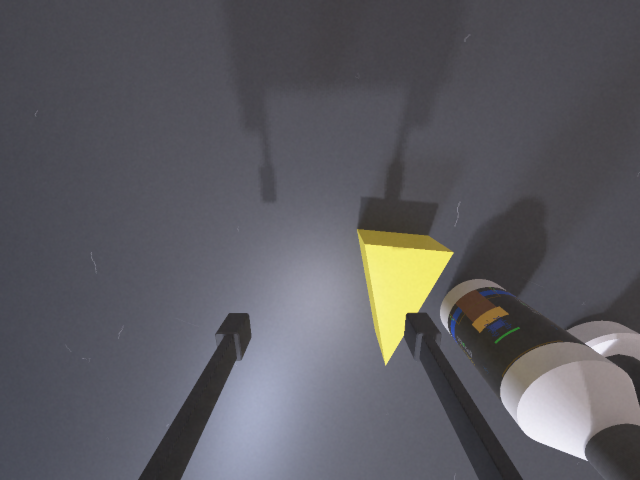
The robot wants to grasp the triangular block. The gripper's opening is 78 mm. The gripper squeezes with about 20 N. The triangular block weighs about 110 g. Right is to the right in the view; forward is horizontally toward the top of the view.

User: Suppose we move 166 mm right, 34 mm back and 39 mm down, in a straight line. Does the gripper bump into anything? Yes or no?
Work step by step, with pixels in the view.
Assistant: Path of the gripper's tip: (326, 325) to (568, 337)
Height above the table: 91 mm to 52 mm
After 72 mm, a finger hits the bottle at (528, 342).
Answer: Yes
